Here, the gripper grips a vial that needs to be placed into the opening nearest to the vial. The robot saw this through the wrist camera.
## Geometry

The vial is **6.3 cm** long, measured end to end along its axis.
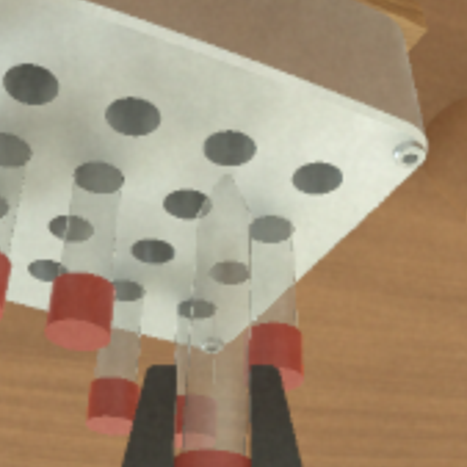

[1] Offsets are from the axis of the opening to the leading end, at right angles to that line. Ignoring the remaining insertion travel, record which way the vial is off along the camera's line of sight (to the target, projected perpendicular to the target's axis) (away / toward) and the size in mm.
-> Away, 1.3 mm
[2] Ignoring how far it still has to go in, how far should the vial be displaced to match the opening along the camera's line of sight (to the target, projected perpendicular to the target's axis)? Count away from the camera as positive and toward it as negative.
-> -1.3 mm
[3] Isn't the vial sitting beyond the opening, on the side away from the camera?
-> Yes
